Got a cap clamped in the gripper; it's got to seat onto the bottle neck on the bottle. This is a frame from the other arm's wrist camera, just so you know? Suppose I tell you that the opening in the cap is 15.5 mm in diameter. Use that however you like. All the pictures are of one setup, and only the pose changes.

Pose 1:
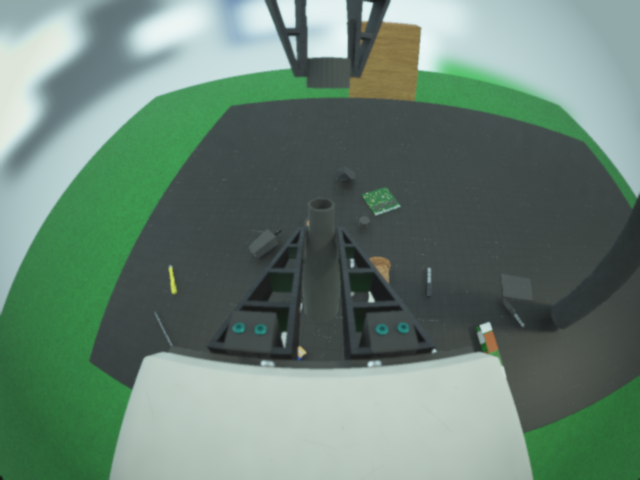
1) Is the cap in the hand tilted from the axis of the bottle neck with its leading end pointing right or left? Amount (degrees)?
0 deg
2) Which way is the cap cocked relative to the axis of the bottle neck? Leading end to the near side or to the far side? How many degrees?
0 deg
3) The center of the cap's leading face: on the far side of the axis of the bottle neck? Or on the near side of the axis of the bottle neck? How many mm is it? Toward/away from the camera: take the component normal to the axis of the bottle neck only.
near side, 3.3 mm
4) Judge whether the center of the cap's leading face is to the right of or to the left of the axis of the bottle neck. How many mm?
right, 3.2 mm
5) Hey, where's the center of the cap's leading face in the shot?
[328, 87]
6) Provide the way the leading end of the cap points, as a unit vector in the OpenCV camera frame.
[0.00, 0.81, 0.58]

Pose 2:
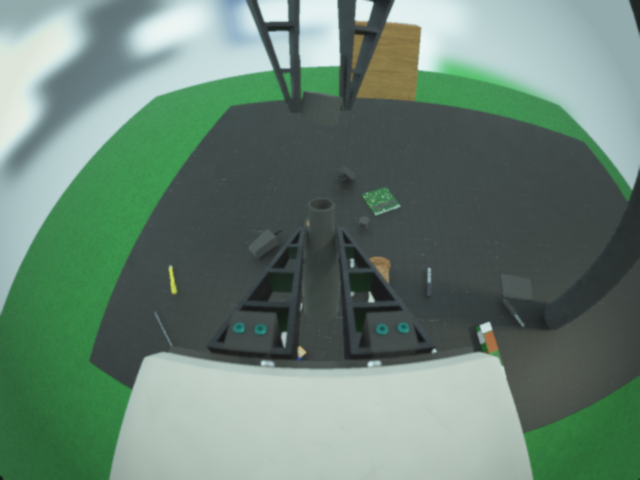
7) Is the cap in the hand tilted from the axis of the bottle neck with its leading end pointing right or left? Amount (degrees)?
left, 10 deg
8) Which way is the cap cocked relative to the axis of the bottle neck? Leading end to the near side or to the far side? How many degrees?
near side, 1 deg
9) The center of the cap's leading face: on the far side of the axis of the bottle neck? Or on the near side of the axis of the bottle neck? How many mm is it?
far side, 5.4 mm
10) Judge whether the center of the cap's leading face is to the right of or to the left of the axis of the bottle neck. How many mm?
left, 1.6 mm
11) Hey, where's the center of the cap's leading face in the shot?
[318, 120]
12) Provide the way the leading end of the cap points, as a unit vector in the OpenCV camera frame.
[-0.18, 0.81, 0.56]

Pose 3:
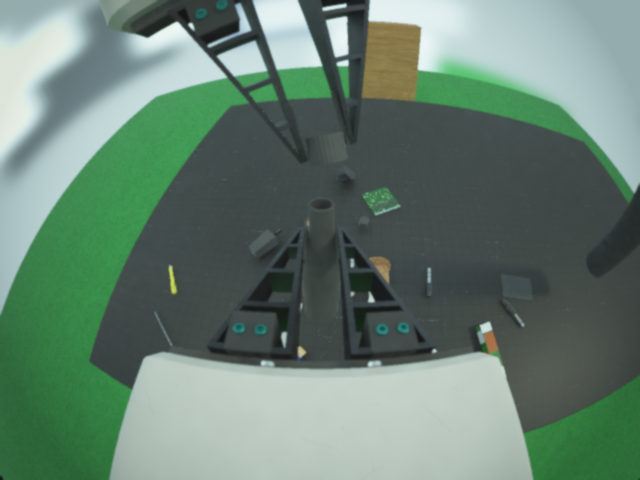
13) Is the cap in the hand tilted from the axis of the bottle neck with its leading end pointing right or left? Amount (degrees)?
right, 11 deg
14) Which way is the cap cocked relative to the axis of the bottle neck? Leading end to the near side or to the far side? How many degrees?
near side, 14 deg
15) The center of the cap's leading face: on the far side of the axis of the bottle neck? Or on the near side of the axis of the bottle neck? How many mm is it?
near side, 1.0 mm
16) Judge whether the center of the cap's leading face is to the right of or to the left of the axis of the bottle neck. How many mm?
right, 3.9 mm
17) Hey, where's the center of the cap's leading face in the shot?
[328, 161]
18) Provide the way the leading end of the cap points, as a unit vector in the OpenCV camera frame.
[0.18, 0.91, 0.37]

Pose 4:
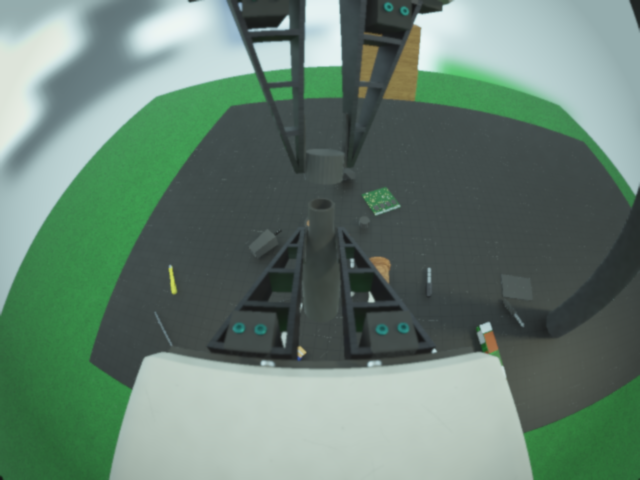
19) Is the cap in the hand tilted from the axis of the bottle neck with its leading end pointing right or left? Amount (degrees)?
left, 3 deg
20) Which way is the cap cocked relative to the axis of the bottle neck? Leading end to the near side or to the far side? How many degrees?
near side, 7 deg
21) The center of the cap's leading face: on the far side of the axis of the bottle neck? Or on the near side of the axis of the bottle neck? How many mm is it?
near side, 3.7 mm
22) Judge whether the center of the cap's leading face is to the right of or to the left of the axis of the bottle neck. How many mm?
right, 1.2 mm
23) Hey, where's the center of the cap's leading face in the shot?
[323, 178]
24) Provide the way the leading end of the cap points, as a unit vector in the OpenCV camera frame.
[-0.05, 0.87, 0.48]

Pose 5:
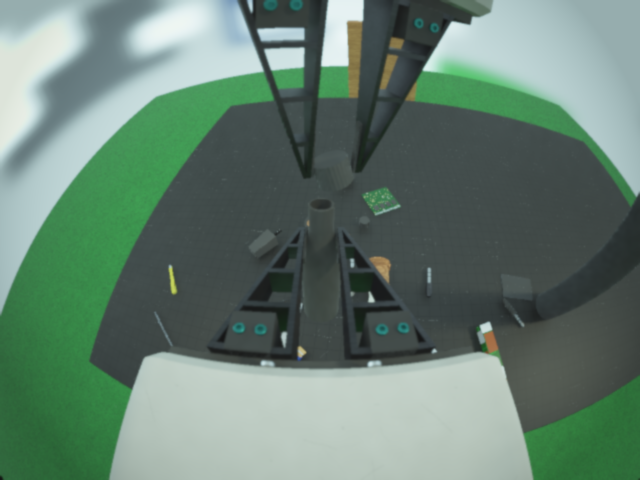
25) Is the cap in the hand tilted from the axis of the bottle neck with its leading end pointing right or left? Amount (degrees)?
right, 17 deg
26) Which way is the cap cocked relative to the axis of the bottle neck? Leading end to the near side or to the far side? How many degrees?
far side, 7 deg
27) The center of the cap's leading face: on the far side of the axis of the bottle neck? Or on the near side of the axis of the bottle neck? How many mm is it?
far side, 1.4 mm
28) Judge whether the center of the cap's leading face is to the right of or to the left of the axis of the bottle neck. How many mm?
right, 8.0 mm
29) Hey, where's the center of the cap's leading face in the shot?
[336, 181]
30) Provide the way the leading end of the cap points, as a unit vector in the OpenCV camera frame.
[0.30, 0.71, 0.64]

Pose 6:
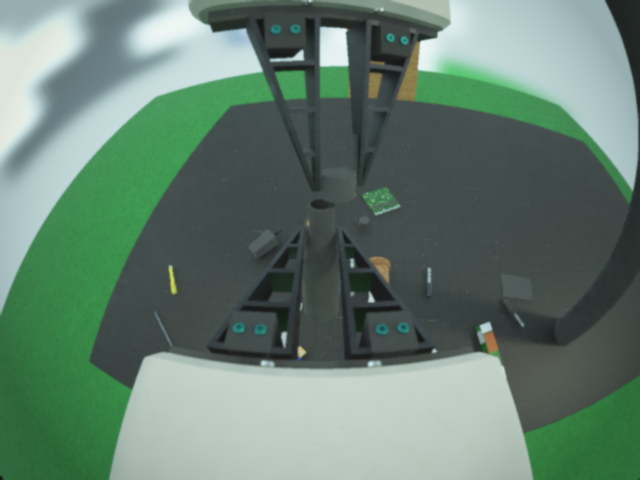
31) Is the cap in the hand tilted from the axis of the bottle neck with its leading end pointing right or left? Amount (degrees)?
right, 1 deg
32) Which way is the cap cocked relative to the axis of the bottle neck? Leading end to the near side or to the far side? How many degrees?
near side, 5 deg
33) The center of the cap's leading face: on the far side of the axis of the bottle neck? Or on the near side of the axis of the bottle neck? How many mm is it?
far side, 2.8 mm
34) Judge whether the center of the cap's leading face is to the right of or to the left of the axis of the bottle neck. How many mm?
right, 9.2 mm
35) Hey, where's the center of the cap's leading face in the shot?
[338, 196]
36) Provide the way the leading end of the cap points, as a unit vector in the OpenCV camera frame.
[0.02, 0.86, 0.51]

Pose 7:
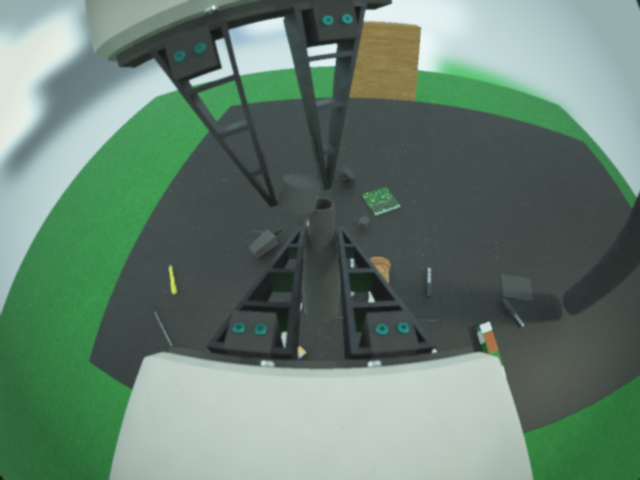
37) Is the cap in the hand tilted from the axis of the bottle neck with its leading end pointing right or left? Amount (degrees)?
left, 13 deg
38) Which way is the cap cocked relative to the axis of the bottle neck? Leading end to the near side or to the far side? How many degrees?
near side, 3 deg
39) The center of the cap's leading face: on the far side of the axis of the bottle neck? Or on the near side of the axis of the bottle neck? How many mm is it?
near side, 6.9 mm
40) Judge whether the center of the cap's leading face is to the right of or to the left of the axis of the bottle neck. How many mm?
left, 13.1 mm
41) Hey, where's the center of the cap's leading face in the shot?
[297, 205]
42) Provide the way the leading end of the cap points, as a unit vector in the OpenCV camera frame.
[-0.22, 0.82, 0.53]

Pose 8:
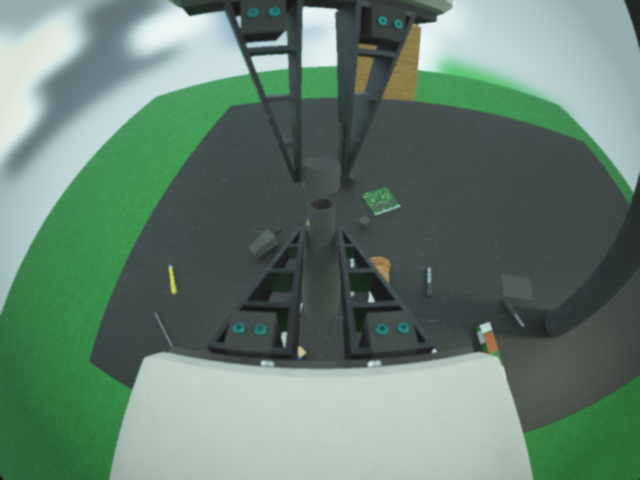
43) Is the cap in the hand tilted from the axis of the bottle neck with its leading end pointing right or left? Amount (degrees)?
0 deg
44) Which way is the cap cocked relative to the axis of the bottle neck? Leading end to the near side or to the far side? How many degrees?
0 deg
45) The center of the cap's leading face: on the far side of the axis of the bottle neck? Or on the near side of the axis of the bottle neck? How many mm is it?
0.0 mm
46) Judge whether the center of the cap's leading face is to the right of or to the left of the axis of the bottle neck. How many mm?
0.0 mm
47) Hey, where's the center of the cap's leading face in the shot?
[321, 186]
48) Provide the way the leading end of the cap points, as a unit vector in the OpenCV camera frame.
[0.00, 0.81, 0.59]
